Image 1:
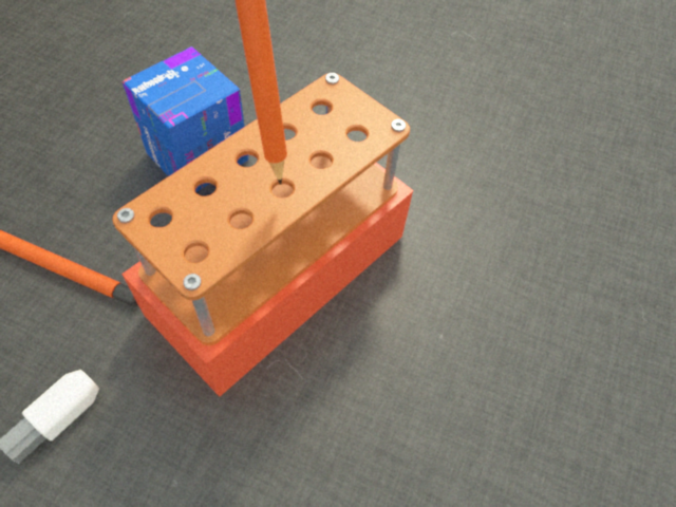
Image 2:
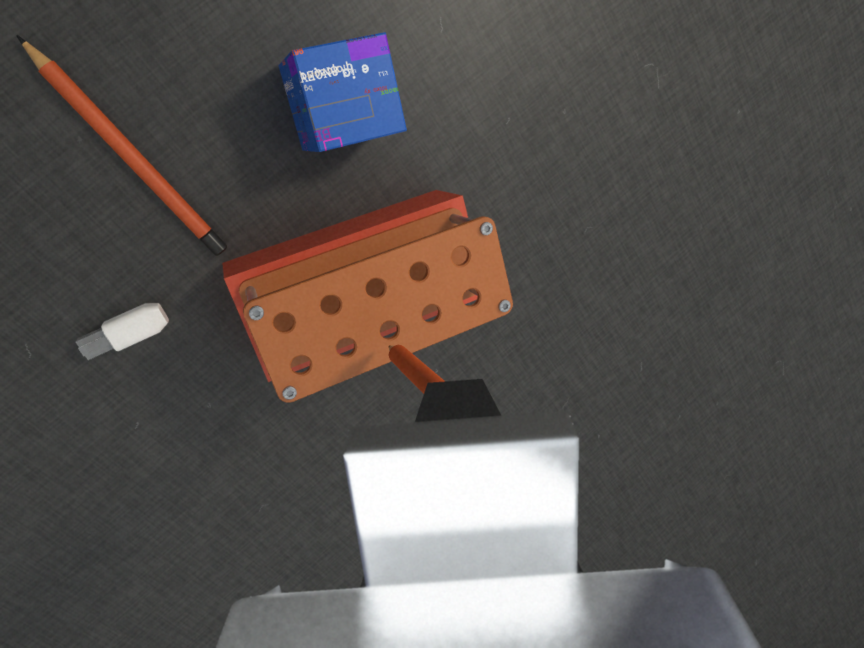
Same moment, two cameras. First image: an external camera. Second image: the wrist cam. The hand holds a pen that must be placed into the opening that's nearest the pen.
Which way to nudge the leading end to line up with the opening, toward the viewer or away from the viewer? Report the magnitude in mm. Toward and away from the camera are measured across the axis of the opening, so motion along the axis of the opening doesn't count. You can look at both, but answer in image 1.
5.3 mm away
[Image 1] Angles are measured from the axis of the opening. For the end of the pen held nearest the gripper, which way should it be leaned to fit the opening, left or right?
right
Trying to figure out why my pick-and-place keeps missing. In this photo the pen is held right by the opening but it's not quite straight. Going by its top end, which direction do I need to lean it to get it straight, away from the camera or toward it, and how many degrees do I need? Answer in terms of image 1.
Toward the camera, 4°
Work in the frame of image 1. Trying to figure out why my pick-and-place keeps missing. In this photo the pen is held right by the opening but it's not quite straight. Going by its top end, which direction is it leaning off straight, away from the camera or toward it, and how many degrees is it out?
Away from the camera, 4°
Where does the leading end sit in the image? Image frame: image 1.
[280, 184]
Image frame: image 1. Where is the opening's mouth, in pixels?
[282, 187]
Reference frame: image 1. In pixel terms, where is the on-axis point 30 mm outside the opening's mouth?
[279, 136]
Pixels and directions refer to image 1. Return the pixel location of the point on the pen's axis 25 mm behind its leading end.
[272, 136]
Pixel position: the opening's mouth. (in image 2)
[389, 330]
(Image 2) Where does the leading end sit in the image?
[389, 346]
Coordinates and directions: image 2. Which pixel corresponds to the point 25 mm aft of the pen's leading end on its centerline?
[403, 359]
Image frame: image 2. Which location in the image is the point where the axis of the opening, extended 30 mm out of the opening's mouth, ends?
[408, 350]
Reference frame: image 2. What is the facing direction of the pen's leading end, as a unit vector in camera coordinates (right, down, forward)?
[-0.31, -0.19, 0.93]
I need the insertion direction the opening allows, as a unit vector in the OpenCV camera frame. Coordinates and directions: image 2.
[-0.34, -0.28, 0.90]
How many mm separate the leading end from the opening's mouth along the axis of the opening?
9.1 mm
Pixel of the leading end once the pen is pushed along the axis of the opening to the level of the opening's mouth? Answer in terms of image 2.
[384, 340]
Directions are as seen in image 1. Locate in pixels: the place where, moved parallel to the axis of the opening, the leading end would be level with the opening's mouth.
[281, 198]
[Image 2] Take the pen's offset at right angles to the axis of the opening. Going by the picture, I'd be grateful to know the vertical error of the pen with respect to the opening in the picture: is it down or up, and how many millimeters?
Down, 4.6 mm
